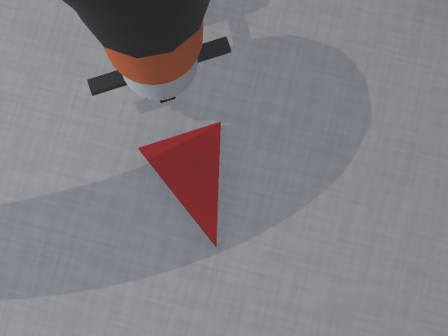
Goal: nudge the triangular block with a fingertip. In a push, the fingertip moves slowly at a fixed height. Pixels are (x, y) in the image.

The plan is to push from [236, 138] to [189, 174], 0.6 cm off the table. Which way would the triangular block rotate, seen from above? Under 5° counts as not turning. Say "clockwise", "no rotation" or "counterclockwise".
counterclockwise
